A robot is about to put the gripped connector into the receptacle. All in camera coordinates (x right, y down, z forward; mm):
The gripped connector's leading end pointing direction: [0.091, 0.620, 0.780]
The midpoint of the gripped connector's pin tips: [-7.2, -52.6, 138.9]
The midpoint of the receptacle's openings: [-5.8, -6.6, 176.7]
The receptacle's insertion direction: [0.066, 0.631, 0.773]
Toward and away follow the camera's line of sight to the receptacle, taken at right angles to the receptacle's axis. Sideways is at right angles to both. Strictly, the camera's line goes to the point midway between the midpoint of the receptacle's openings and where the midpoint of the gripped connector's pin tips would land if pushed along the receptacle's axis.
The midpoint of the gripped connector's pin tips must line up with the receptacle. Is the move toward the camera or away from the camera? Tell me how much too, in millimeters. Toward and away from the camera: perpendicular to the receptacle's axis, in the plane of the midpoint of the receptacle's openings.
Toward, 11.4 mm

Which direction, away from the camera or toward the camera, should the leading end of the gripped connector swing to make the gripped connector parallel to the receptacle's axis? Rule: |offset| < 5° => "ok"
ok

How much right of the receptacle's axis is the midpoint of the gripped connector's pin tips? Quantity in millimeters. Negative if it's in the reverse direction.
+3.8

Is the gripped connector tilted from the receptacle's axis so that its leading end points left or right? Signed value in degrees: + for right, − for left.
+1.5
